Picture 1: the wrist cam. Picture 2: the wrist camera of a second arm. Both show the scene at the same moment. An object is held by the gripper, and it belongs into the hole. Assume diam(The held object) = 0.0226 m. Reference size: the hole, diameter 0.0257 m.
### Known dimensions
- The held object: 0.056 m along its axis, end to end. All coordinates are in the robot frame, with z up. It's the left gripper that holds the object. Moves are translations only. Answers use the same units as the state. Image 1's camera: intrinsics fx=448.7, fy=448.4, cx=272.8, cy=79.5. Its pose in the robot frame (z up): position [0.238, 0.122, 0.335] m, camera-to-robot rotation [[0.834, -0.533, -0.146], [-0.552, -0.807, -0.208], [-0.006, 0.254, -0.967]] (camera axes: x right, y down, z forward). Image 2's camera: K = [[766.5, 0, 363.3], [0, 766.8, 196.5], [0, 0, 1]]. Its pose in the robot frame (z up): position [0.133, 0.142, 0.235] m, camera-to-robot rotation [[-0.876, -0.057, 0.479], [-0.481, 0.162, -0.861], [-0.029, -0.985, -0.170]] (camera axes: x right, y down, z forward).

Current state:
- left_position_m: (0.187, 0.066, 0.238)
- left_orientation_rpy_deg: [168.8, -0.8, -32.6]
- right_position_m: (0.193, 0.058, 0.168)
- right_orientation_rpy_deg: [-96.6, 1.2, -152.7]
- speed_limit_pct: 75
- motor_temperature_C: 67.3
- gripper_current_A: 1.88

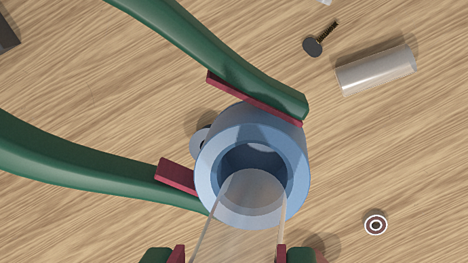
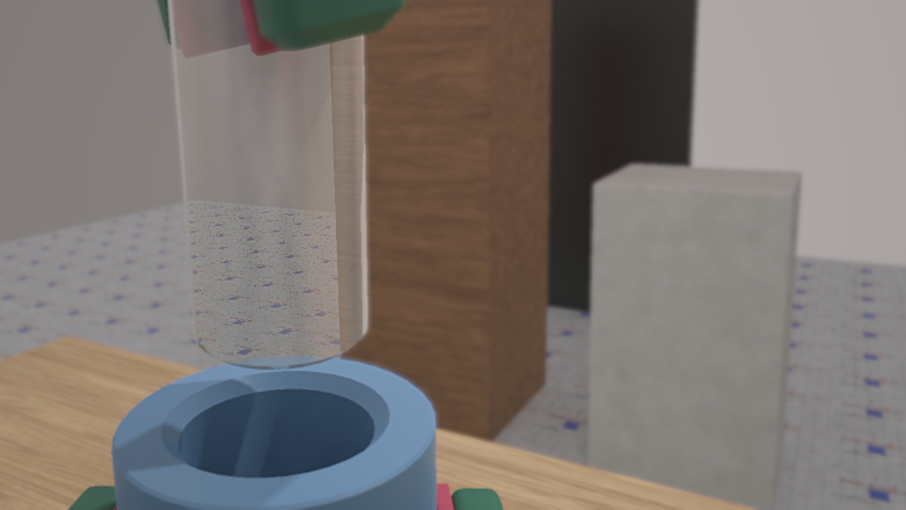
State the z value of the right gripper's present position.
0.168
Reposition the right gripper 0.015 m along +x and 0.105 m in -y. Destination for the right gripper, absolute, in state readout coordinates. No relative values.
(0.208, -0.047, 0.168)
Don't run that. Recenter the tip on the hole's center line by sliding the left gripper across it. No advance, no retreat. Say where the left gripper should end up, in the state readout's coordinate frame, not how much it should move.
(0.187, 0.068, 0.238)
